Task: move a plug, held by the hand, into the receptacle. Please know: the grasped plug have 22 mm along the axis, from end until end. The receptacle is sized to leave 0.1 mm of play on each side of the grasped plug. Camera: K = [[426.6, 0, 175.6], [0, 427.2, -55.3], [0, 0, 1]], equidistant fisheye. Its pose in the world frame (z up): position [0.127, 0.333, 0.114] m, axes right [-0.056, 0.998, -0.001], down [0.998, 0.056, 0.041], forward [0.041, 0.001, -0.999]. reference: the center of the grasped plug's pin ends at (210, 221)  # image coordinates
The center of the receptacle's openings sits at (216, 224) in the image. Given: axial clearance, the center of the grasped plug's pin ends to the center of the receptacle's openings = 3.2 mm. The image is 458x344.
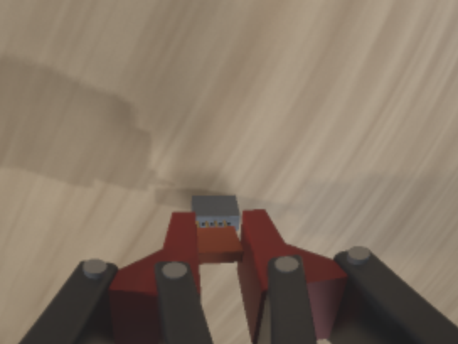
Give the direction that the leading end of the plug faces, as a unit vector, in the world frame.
[0.23, -0.01, -0.97]
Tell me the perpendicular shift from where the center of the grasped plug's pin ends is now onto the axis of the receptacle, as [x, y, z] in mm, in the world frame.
[3.6, 2.1, 0.0]
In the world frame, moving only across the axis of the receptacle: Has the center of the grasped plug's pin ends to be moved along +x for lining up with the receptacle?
Yes
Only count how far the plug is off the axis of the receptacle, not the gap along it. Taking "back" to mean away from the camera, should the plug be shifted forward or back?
back
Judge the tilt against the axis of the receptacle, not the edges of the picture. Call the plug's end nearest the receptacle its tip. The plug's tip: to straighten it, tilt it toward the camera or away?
Toward, by 13°.
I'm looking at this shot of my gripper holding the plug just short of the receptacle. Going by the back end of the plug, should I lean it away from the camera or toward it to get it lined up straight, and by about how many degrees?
Away from the camera, 13°
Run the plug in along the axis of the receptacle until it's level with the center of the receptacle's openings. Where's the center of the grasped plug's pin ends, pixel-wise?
(210, 215)
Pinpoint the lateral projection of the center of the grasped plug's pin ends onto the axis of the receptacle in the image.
(216, 230)
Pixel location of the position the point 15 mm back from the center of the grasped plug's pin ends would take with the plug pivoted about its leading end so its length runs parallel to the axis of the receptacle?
(214, 256)
